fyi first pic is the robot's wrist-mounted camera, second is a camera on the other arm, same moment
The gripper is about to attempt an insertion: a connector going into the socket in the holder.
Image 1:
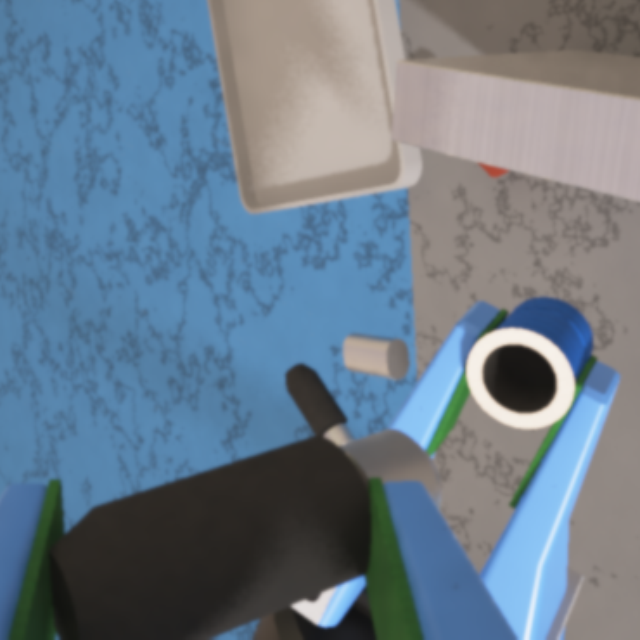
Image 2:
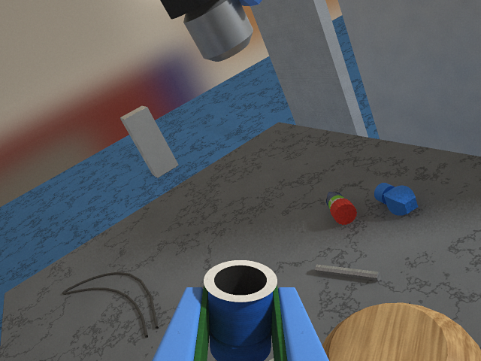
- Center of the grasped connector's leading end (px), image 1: (417, 475)
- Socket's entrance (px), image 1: (519, 378)
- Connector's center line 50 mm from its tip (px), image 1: (78, 599)
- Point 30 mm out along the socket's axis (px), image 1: (470, 447)
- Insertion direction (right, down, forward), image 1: [0.52, -0.26, 0.81]
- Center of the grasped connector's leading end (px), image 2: (231, 51)
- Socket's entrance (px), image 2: (240, 279)
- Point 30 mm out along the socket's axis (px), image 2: (240, 178)
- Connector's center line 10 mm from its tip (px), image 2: (212, 14)
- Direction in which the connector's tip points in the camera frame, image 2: [0.46, 0.76, 0.47]
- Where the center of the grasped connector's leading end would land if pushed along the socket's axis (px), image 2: (233, 258)
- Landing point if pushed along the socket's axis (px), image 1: (531, 326)
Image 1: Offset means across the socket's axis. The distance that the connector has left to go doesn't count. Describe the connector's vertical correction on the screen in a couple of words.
Move it down
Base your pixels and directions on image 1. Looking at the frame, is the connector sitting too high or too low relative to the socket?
Too high
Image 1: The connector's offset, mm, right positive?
1.4 mm
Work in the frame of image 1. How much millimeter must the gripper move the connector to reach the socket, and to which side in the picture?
1.4 mm to the left
